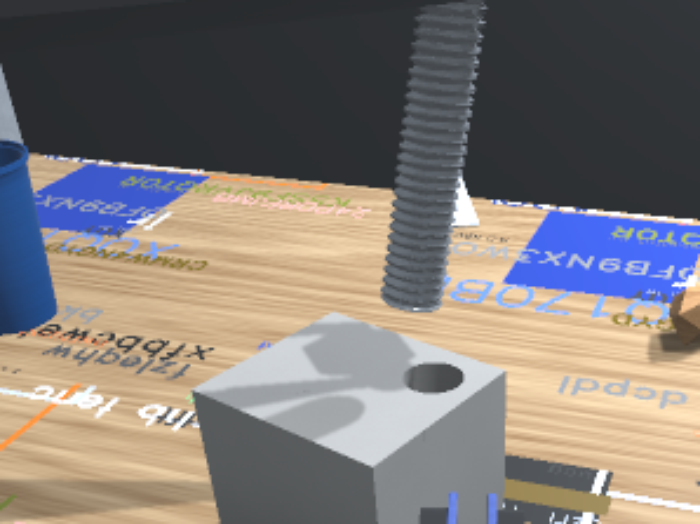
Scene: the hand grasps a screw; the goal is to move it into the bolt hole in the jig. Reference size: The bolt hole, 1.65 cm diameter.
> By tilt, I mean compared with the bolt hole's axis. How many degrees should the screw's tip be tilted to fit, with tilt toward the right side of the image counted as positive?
10.4°
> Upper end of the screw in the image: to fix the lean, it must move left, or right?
left
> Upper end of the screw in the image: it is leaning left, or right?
right
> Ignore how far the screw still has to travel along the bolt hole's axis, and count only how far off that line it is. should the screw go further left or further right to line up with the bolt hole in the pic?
further right
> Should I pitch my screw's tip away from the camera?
Yes.
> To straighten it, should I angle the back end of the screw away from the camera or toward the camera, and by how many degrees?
Toward the camera, 6.1 degrees
